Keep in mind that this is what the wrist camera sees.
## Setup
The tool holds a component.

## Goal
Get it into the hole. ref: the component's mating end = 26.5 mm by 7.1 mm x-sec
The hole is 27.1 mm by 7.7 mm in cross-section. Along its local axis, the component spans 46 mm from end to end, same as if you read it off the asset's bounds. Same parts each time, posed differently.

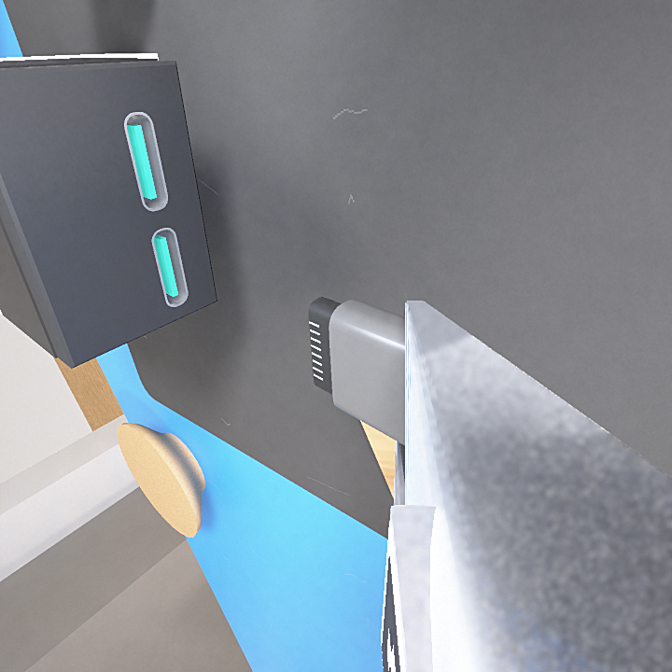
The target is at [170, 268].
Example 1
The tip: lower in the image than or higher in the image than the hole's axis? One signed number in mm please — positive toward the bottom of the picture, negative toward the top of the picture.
1.9

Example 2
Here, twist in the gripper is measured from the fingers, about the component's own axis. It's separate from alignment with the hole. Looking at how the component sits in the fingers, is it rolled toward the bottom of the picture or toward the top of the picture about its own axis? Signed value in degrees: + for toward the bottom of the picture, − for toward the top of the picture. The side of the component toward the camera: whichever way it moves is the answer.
0

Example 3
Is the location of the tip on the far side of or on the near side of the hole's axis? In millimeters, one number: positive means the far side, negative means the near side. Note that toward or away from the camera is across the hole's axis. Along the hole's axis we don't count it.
1.8

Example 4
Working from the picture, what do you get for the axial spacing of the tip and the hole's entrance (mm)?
68.2 mm

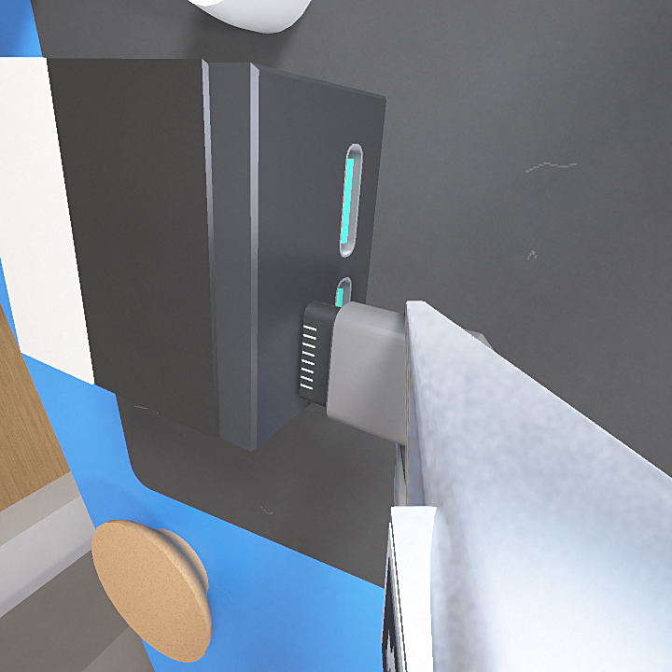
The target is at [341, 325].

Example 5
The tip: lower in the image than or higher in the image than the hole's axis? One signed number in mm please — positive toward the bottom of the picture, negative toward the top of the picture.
9.1

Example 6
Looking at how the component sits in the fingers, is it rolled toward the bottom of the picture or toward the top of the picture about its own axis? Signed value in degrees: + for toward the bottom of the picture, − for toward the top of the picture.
-11

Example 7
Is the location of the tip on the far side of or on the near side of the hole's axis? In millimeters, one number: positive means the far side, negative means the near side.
-17.7

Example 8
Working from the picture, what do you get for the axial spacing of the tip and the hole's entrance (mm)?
1.4 mm

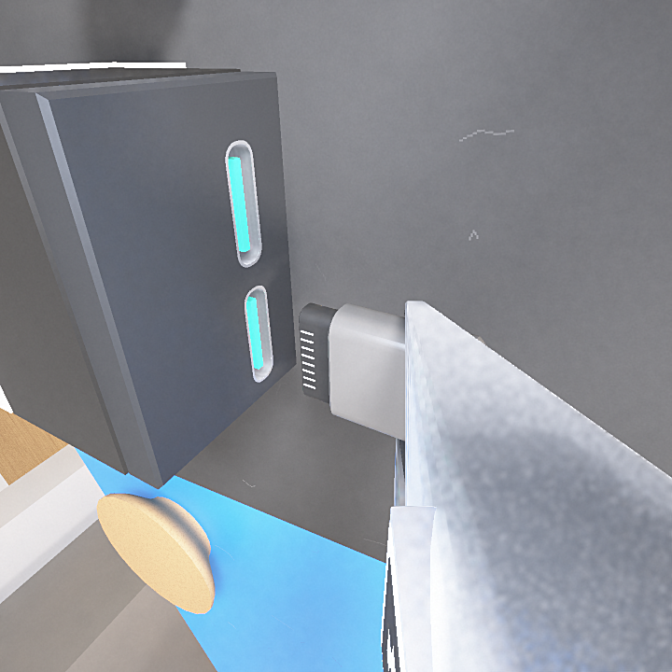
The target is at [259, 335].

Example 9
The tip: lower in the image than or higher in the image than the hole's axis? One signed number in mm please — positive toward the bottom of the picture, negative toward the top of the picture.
0.0

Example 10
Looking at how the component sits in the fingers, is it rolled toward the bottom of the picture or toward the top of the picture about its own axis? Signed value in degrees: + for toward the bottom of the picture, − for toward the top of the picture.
0

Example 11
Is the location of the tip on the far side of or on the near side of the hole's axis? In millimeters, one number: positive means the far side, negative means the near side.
0.0

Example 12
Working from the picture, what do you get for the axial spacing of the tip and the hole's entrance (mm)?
15.3 mm

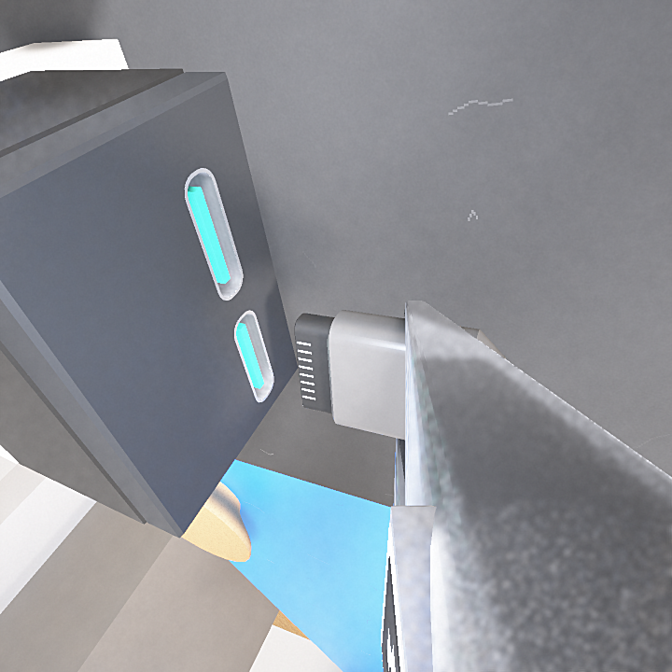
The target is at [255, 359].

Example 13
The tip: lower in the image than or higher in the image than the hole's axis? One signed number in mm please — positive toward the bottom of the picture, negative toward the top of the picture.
-2.4

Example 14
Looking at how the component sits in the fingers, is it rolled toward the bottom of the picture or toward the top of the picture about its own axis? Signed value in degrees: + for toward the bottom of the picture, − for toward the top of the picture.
0

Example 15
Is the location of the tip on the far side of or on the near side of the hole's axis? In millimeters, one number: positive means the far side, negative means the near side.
3.2

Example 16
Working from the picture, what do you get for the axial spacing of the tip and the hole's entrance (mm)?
11.7 mm

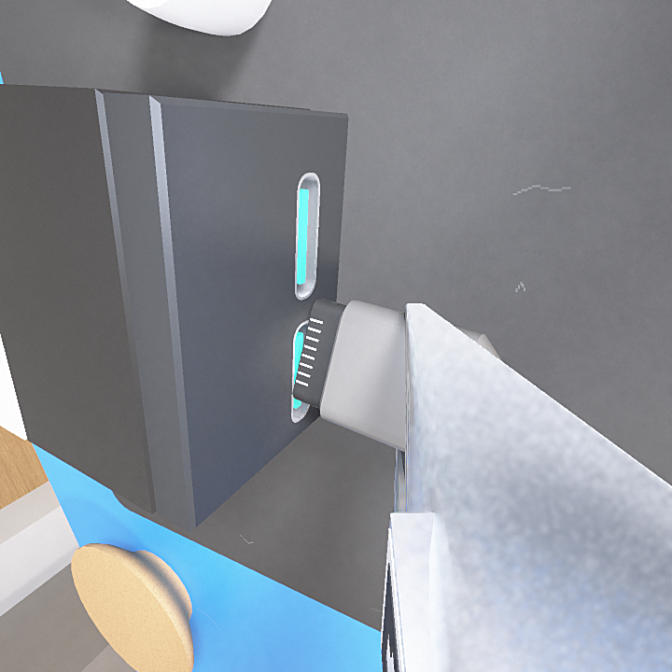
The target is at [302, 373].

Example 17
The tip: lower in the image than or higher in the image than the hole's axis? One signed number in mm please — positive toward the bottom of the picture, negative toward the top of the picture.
-6.3

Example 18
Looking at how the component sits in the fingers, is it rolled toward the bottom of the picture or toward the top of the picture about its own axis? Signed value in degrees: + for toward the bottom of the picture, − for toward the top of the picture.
-27

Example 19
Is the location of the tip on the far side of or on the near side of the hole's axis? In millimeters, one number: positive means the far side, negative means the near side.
-1.4

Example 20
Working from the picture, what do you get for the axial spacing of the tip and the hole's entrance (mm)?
0.3 mm

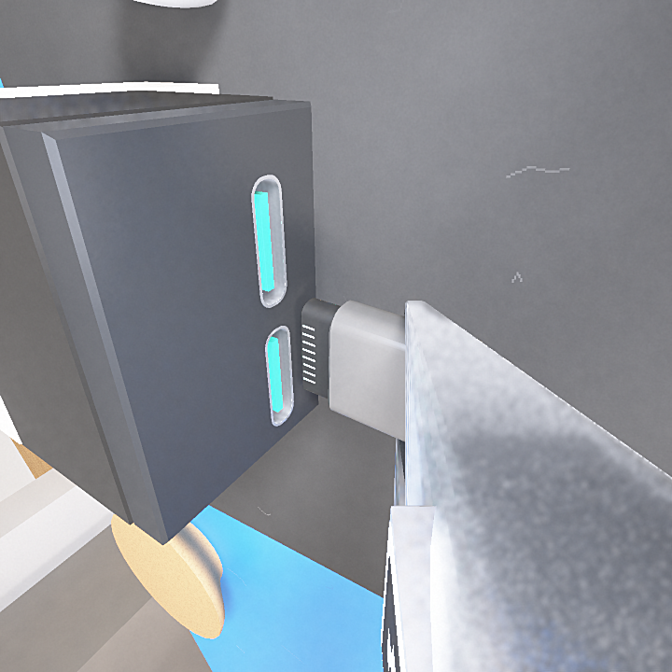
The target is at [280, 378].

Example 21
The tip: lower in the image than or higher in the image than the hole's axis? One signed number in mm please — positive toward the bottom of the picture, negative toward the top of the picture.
-10.2

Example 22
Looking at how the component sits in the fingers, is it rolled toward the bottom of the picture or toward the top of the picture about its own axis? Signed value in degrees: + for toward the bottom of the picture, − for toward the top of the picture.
0

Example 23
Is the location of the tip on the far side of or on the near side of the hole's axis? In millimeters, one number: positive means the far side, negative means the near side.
3.0

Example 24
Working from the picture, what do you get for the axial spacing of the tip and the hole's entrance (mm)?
2.7 mm
